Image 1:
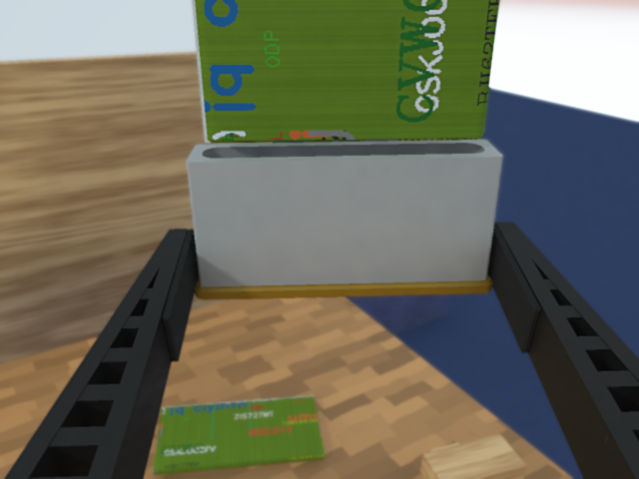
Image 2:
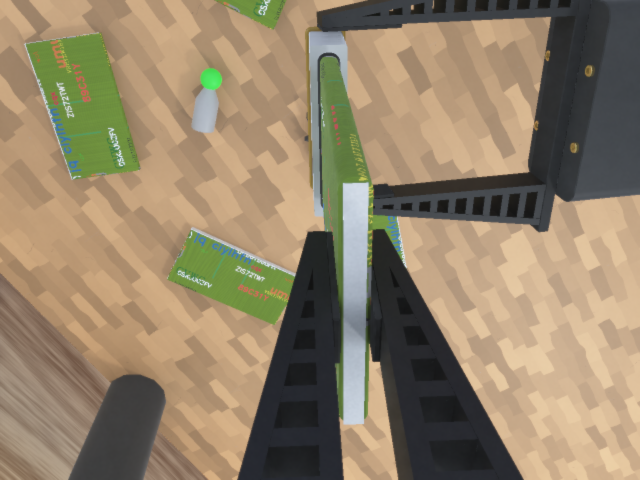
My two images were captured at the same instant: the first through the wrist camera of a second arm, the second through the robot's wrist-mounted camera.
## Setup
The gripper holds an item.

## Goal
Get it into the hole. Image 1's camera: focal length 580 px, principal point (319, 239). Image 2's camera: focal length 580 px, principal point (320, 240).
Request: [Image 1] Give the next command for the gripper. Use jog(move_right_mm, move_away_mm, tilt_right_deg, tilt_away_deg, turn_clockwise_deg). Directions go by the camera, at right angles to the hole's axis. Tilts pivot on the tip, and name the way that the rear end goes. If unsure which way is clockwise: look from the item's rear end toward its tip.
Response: jog(-0.3, 0.0, 0, 0, 0)
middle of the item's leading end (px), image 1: (345, 137)
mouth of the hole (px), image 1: (343, 150)
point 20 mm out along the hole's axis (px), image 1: (344, 59)
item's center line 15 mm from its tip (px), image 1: (346, 70)
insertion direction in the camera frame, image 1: [0.01, 0.90, 0.43]
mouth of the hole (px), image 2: (329, 136)
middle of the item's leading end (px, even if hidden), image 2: (330, 138)
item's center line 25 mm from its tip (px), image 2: (333, 161)
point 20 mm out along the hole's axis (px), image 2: (332, 154)
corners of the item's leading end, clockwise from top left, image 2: (321, 57), (336, 57), (337, 209), (324, 209)
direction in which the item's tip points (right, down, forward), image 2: [-0.03, -0.47, 0.88]
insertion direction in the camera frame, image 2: [-0.03, -0.48, 0.88]
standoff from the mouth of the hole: 0.003 m
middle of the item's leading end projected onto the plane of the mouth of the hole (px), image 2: (329, 136)
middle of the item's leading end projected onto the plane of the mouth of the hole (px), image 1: (344, 150)
